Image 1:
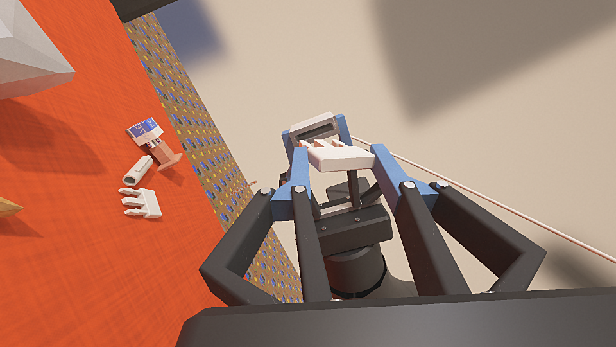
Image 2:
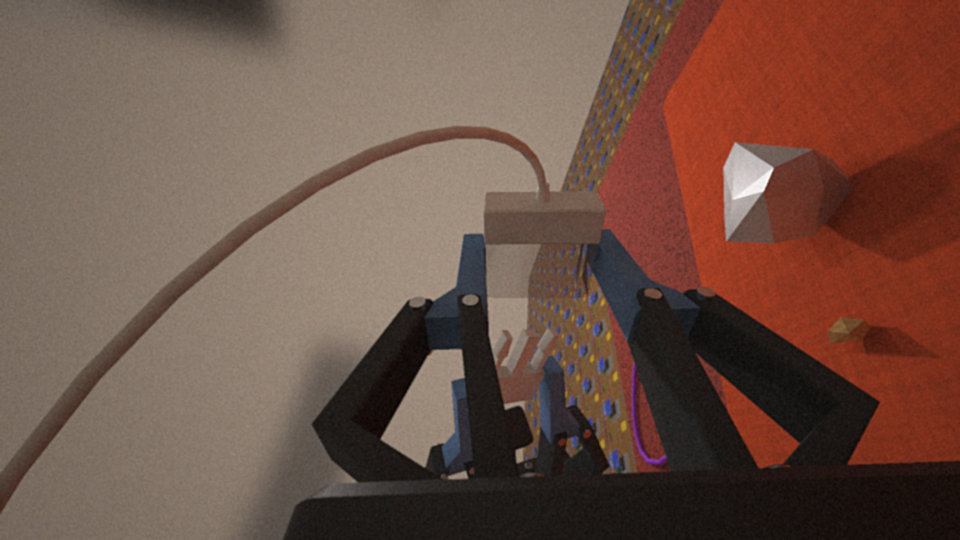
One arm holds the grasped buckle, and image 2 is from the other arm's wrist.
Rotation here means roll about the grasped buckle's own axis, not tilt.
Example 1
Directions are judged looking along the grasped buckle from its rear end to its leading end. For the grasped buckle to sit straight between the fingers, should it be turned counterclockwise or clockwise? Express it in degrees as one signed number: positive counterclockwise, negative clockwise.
5
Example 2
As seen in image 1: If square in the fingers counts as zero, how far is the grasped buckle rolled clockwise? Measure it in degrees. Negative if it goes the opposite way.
5
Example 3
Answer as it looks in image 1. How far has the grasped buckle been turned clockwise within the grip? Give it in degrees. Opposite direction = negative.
5
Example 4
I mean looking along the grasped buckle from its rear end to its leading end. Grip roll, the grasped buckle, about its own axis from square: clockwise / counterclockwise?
clockwise
